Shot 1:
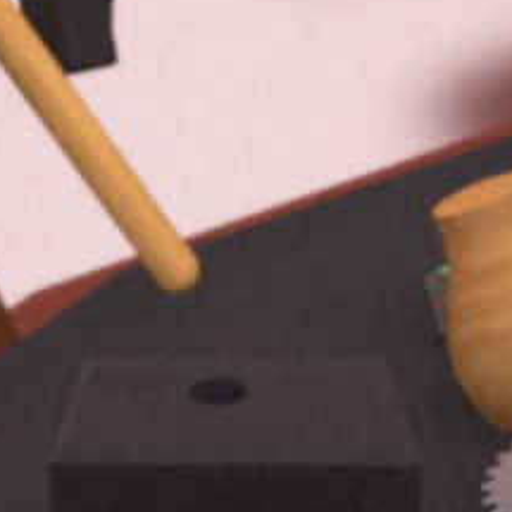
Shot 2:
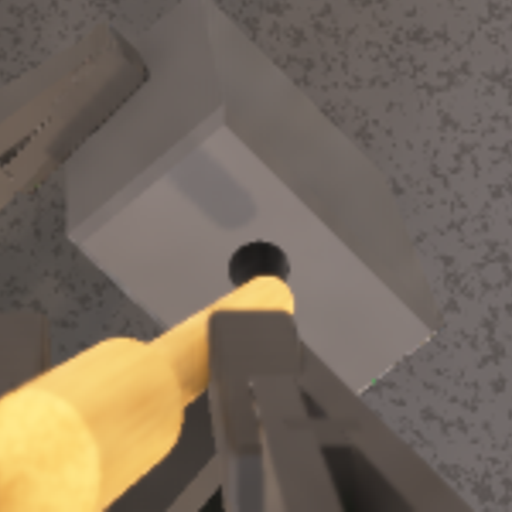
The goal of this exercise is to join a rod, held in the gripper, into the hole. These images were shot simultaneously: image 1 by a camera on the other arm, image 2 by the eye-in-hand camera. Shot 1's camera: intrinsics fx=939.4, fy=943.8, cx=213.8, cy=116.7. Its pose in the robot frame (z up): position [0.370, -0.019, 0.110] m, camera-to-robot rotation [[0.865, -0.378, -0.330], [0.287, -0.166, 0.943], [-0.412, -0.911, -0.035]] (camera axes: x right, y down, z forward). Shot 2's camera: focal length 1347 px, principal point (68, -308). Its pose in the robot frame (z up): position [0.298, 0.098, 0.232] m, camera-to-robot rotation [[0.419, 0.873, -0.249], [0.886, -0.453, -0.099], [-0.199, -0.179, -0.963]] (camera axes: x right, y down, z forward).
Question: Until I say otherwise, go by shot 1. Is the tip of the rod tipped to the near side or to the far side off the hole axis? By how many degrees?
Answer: 1 deg to the near side
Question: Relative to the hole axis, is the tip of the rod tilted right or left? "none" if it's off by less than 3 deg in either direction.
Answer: Right
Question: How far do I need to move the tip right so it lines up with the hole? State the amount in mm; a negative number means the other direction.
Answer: 3.0
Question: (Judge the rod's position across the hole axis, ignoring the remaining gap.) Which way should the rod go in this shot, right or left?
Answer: It should go right.
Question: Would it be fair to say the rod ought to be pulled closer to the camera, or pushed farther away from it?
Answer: pulled
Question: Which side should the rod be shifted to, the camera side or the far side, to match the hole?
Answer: The camera side, 2.9 mm.
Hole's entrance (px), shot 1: (218, 391)
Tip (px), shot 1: (189, 288)
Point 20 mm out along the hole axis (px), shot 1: (217, 214)
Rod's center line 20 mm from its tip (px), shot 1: (84, 141)
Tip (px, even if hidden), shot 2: (273, 299)
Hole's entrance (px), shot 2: (258, 268)
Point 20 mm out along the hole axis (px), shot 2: (288, 405)
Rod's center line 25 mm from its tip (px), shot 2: (195, 354)
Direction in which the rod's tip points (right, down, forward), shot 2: [0.39, 0.22, 0.89]
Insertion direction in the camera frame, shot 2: [0.00, -0.21, 0.98]
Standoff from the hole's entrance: 10.8 mm
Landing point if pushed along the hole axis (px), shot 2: (259, 233)
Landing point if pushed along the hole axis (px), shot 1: (190, 379)
